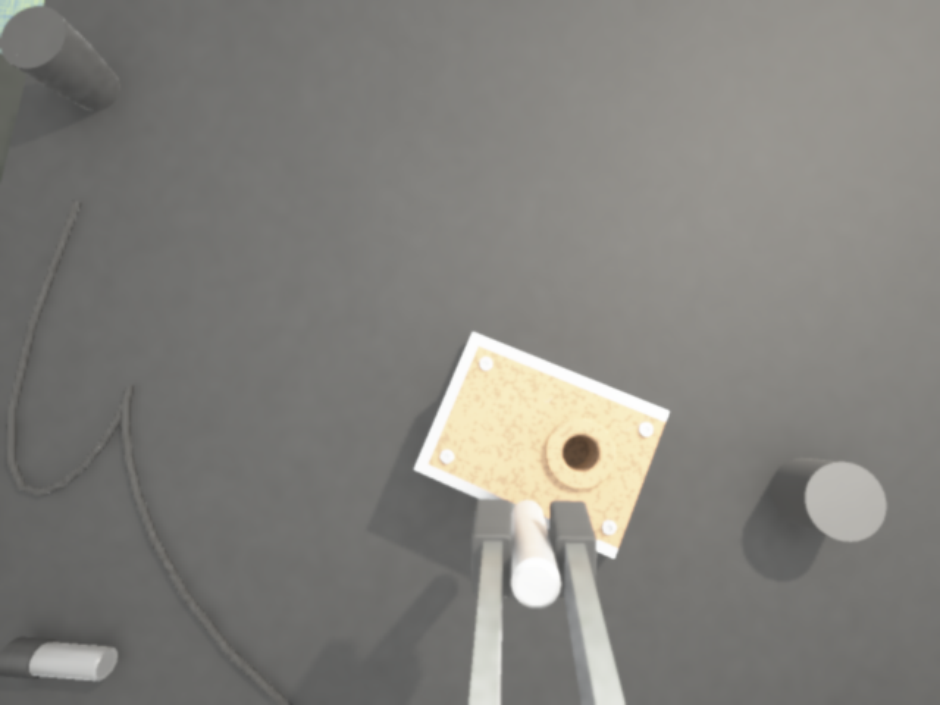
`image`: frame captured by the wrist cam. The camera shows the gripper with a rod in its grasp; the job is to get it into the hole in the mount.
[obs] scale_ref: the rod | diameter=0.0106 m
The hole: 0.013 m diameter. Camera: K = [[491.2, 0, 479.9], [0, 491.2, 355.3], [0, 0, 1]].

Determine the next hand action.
Swing the rod's rear end 4° up in the image, pivoting on its tip. Shift the rod 1.9 cm right and 2.1 cm up in the image. Then slide it straight in.

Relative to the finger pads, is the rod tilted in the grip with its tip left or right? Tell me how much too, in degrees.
0°

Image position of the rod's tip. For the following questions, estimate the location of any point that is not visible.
(527, 515)

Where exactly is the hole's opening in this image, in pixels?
(580, 453)

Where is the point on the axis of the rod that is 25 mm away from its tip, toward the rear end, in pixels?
(529, 535)

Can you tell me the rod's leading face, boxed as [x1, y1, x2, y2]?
[514, 502, 539, 527]

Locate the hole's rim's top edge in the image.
(580, 434)

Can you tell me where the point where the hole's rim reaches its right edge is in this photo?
(599, 453)

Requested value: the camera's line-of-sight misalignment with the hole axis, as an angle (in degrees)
8

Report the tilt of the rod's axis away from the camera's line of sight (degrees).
13

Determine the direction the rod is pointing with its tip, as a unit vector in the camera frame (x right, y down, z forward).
[0.06, 0.08, 0.99]

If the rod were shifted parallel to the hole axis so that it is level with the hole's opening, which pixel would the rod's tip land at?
(527, 514)

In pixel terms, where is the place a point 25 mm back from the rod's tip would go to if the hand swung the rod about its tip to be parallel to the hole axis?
(529, 530)
